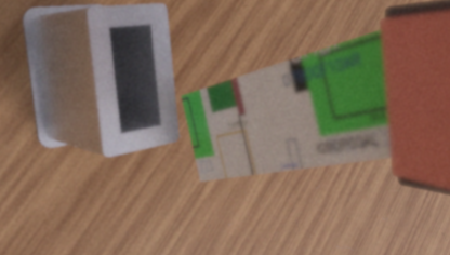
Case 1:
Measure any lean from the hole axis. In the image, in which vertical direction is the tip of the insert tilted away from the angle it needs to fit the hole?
Down
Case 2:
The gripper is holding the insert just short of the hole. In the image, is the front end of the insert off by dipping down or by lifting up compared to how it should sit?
down
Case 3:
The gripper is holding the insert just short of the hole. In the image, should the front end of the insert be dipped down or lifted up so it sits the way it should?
up
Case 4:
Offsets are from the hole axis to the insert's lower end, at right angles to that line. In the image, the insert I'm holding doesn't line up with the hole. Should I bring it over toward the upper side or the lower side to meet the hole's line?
upper
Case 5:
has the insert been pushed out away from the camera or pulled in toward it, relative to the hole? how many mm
pushed out away from the camera, 16.3 mm
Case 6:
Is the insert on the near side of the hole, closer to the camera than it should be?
No
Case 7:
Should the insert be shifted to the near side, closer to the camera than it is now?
Yes
